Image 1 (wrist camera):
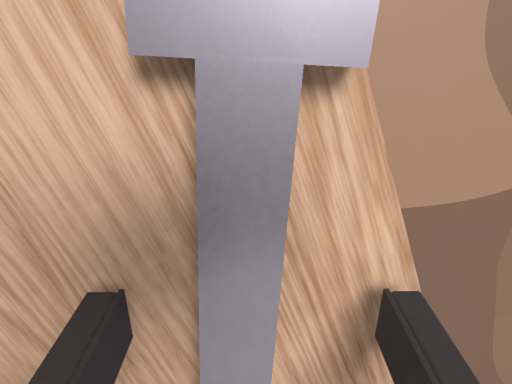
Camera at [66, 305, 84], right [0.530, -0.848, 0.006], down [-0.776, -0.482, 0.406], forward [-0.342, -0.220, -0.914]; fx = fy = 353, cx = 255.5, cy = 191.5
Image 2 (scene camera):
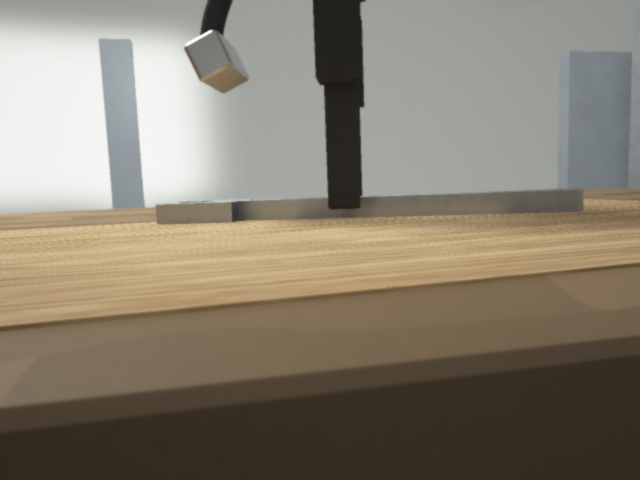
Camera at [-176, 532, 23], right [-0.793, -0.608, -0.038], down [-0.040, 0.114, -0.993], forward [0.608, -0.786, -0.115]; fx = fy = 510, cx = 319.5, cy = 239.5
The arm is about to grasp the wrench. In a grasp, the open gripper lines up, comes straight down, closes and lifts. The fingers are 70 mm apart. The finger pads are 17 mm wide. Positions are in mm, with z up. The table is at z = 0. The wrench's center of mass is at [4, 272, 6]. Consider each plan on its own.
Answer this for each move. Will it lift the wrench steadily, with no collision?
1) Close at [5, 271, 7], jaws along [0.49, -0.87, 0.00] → Yes.
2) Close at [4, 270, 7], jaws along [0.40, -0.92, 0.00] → Yes.
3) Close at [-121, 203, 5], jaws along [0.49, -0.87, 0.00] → No.
